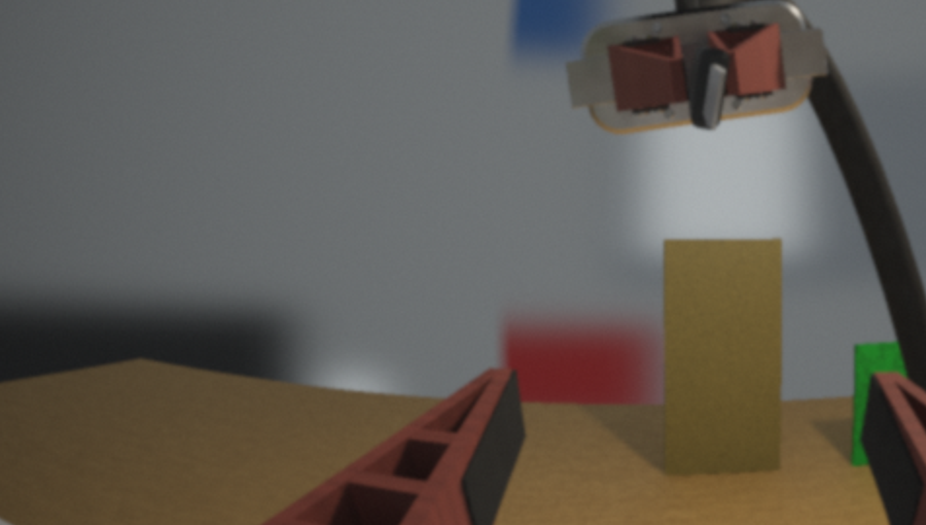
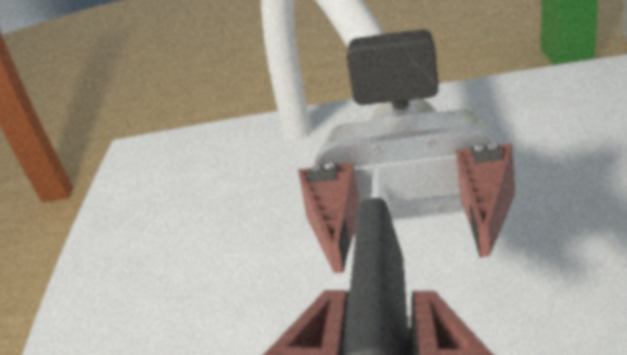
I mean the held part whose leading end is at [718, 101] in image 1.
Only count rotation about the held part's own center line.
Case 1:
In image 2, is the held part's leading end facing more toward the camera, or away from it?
away
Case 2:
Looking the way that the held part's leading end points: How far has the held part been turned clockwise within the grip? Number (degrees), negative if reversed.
-17
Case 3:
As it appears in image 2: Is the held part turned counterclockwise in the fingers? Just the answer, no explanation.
yes
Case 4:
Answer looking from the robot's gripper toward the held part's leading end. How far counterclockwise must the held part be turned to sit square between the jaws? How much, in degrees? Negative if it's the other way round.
-17
